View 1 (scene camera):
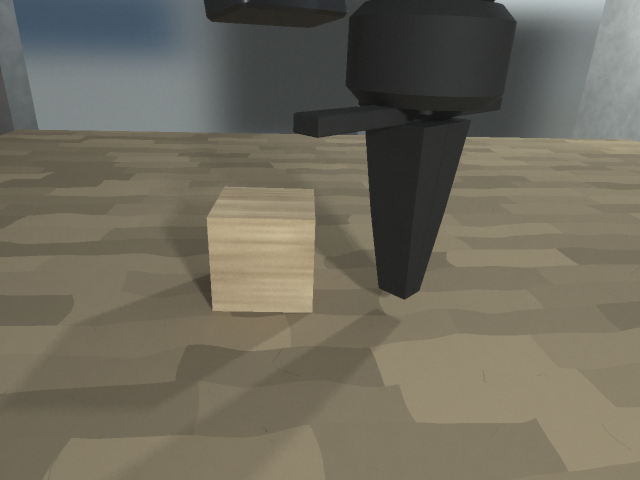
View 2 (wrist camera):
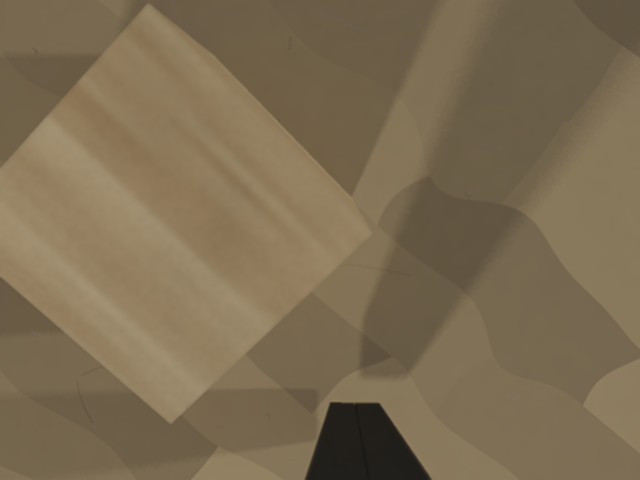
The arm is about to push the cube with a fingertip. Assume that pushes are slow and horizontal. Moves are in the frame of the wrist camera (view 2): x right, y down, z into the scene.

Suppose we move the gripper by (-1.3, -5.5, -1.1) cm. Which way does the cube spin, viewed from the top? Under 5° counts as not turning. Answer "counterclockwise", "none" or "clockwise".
counterclockwise

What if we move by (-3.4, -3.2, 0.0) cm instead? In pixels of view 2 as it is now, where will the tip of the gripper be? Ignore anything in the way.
(207, 286)

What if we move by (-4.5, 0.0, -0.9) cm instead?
(145, 443)
